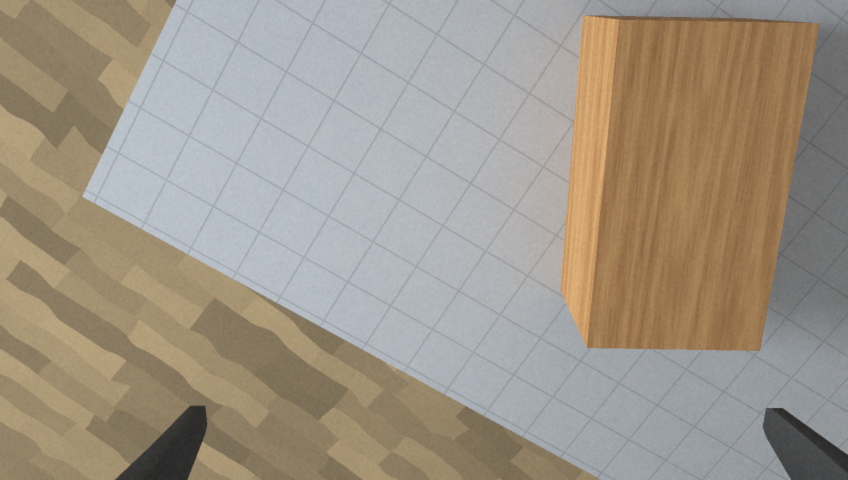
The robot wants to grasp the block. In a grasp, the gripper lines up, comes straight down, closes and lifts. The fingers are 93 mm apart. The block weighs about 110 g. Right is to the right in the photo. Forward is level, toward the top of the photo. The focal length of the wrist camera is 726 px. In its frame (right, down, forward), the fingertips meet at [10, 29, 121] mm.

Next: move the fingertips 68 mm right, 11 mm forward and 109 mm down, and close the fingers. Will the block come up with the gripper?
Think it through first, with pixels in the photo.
Open fingertips: [529, 186] and [835, 187]
Their height above the table: 13 mm
Way in: clear.
The fingers overlap it by 30 mm from their tips.
Width at the pads: 49 mm
Once gripped, the pads press on it head-on.
Weight: about 110 g
Center of mass: [668, 178], 5 mm horizontally from the middle of where it's gripped
The pads can hold that.
Answer: Yes.

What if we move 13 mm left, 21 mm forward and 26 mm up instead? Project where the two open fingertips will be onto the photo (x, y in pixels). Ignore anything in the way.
[30, 381] and [778, 384]

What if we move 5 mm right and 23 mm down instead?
[265, 350] and [737, 352]

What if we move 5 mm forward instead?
[200, 389] and [765, 391]
